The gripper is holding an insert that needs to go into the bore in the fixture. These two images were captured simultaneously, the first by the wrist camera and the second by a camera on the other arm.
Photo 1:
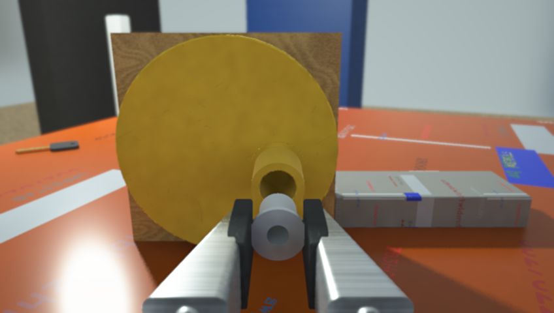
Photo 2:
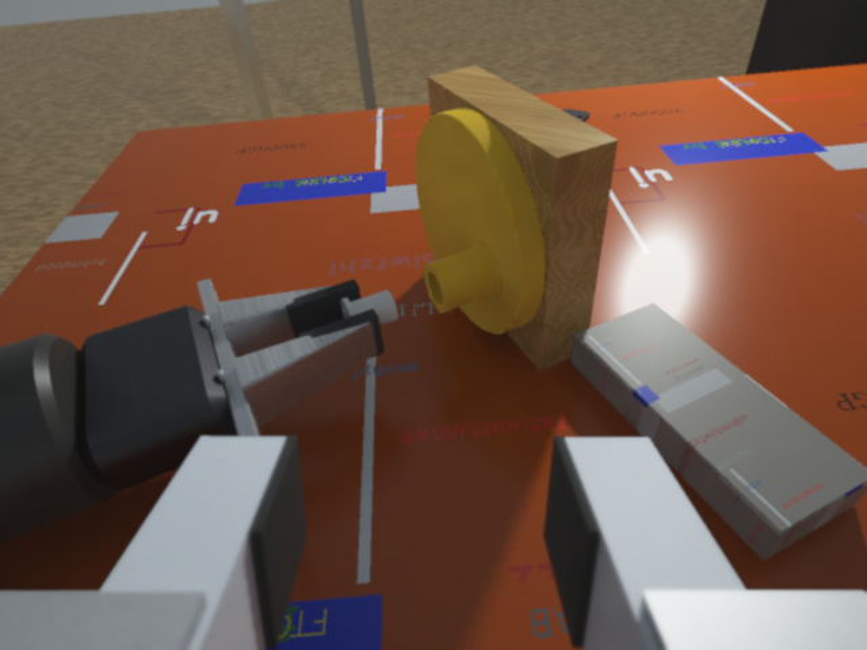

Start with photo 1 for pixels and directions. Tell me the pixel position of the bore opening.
x=277, y=188

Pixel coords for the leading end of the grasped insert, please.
x=277, y=210

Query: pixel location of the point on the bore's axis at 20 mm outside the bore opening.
x=277, y=208

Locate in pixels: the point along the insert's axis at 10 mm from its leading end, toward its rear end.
x=277, y=222

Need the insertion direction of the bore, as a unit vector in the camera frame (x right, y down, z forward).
[0.00, -0.29, 0.96]

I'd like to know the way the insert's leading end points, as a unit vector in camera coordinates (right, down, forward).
[0.00, -0.29, 0.96]

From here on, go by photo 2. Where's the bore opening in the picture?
x=434, y=288

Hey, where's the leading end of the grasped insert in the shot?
x=391, y=305

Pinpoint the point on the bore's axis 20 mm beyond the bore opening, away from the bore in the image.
x=391, y=303

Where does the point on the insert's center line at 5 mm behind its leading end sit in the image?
x=380, y=308

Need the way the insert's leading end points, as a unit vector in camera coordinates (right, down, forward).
[0.90, -0.33, 0.28]

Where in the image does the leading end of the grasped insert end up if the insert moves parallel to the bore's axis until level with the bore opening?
x=434, y=290

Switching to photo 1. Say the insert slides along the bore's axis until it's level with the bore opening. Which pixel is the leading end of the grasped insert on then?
x=277, y=190

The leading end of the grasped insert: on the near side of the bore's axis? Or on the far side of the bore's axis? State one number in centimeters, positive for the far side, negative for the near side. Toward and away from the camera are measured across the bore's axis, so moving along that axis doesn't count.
0.08
